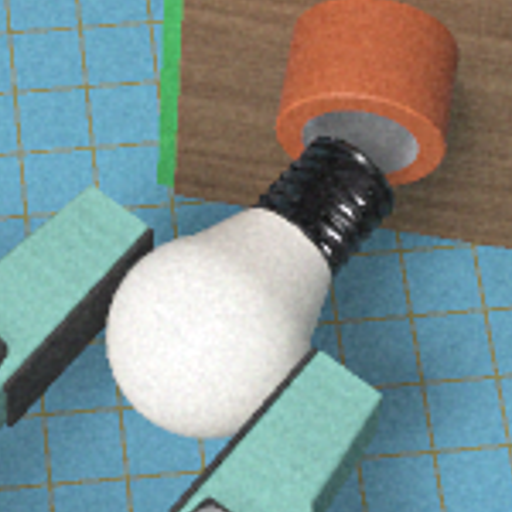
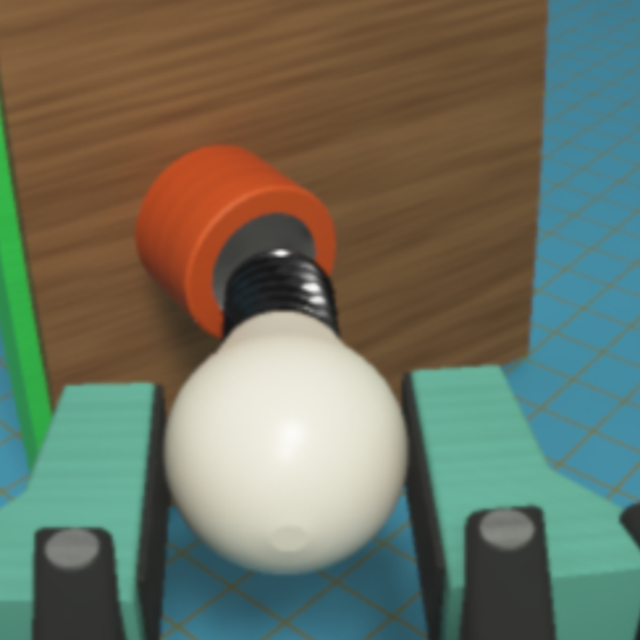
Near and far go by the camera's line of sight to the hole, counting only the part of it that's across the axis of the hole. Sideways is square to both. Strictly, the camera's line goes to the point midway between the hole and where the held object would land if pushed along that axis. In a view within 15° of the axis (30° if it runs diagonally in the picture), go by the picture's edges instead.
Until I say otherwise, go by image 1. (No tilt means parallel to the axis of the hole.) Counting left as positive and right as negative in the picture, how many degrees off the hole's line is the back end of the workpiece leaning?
29°
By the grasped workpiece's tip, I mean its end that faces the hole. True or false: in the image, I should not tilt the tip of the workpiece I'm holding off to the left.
False
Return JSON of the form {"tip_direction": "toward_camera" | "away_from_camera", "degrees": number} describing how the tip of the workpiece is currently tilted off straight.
{"tip_direction": "toward_camera", "degrees": 2}
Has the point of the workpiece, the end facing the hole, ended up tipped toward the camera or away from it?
Toward the camera
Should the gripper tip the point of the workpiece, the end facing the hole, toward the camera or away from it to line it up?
Away from it
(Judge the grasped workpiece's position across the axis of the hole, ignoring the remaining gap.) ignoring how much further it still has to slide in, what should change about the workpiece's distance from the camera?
make it closer
